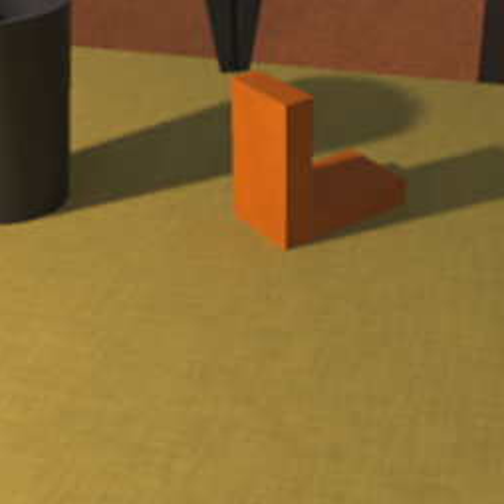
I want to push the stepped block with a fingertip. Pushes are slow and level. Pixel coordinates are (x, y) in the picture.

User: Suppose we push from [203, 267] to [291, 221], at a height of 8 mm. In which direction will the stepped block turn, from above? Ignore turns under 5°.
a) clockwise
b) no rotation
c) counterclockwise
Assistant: c

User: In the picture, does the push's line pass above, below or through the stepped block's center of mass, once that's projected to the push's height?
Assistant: Below it

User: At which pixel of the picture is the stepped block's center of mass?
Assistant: [298, 173]

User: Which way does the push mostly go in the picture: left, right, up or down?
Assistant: right
